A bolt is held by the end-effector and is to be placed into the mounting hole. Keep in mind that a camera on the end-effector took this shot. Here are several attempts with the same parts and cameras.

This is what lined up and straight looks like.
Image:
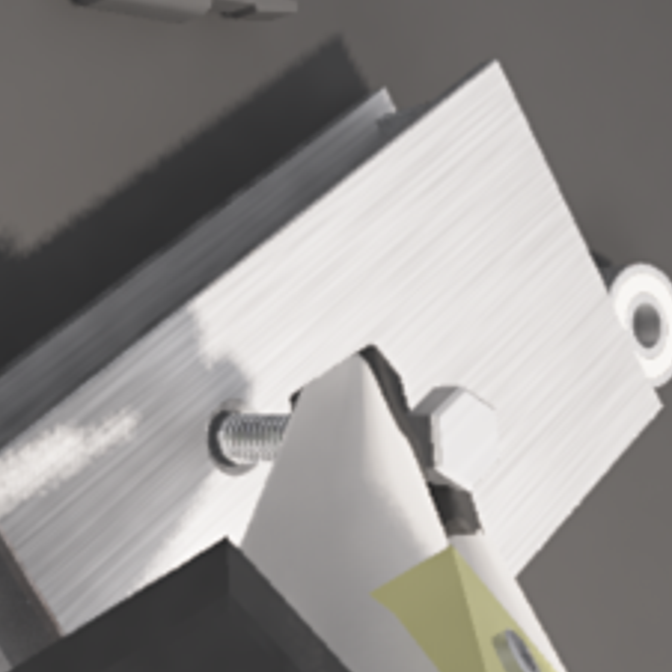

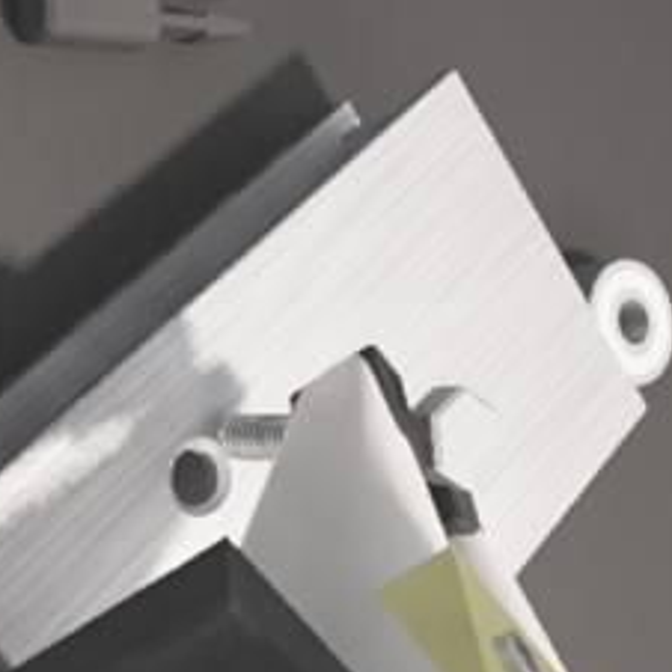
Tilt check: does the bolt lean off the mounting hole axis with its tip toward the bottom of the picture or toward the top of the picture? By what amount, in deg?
Up, 1 degree
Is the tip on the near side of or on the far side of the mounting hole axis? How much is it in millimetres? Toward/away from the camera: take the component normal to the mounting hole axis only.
Far side, 4.4 mm
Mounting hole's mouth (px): (200, 477)
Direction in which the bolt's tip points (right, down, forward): [-0.60, 0.12, 0.79]
